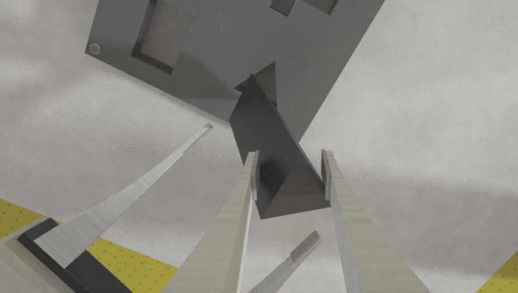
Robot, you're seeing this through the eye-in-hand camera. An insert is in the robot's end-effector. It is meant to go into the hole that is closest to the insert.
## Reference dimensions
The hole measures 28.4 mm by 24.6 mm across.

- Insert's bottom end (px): (253,102)
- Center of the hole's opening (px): (260,87)
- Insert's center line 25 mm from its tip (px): (263,122)
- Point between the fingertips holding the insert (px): (290,161)
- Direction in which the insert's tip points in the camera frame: [-0.21, -0.48, 0.85]
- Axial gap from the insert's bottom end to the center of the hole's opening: 16.5 mm
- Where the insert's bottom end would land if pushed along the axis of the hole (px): (255,93)
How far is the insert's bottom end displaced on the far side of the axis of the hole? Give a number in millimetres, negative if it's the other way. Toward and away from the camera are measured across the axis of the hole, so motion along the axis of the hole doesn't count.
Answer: +4.3
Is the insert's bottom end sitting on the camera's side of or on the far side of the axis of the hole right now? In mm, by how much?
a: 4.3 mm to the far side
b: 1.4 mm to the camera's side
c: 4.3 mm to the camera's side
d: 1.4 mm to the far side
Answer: a
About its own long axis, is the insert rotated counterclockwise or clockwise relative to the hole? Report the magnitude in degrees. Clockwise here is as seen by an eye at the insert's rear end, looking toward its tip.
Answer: 29° counterclockwise
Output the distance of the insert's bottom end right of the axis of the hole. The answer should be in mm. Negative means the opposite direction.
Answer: -1.7
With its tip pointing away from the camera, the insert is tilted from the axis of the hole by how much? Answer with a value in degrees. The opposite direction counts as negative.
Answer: -1
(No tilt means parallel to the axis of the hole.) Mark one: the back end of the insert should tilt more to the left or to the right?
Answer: left
